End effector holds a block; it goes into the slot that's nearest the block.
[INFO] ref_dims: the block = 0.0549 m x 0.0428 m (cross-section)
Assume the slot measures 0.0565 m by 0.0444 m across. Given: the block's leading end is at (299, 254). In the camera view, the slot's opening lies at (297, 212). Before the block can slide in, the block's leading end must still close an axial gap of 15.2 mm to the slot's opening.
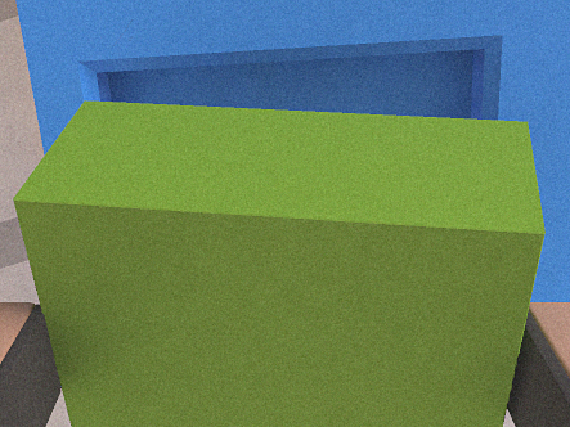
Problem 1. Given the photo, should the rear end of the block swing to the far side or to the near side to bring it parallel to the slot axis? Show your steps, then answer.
Leading end at (299, 254)
20 mm back along its center line: (279, 347)
If it were straight, that would be at (303, 313)
The difference has a component of 35.3 px to the far side
At about 7.5 px/mm, that's 35.3 / 7.5 = 4.7 mm
Its rear end leans asin(4.7 / 20) = 14° that way, so its leading end points to the near side
So: near side
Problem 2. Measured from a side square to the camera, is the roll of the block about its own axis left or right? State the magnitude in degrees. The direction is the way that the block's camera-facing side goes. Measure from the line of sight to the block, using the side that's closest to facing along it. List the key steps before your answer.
Across its leading end, its midline runs from (110, 241) to (500, 268)
Square to the camera, that would run from (107, 211) to (491, 297)
So it's rolled about 11° left
So: left, 11°
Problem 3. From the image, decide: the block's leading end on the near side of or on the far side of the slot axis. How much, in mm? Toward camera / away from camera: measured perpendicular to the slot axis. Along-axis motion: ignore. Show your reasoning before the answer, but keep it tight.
Leading end at (299, 254), slot at (297, 212)
Gap along the axis ≈ 15.2 mm
Pushed straight in, it lands at (298, 220)
Its miss has a component of 7.8 px to the far side
Scale that way ≈ 6.2 px/mm
Offset = 7.8 / 6.2 = 1.3 mm
So: far side, 1.3 mm
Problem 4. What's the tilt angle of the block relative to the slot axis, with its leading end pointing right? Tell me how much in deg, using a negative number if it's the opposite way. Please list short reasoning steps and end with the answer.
Leading end at (299, 254)
20 mm back along its center line: (279, 347)
If it were straight, that would be at (303, 313)
The difference has a component of 26.2 px left
At about 8.3 px/mm, that's 26.2 / 8.3 = 3.2 mm
Its rear end leans asin(3.2 / 20) = 9° that way, so its leading end points right
So: 9
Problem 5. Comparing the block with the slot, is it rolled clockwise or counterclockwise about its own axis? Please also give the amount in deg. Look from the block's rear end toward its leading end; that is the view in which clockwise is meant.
clockwise, 3°
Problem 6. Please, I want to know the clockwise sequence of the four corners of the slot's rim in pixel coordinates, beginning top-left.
(93, 74), (487, 50), (474, 331), (135, 349)
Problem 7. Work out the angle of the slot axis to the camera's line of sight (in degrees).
18°
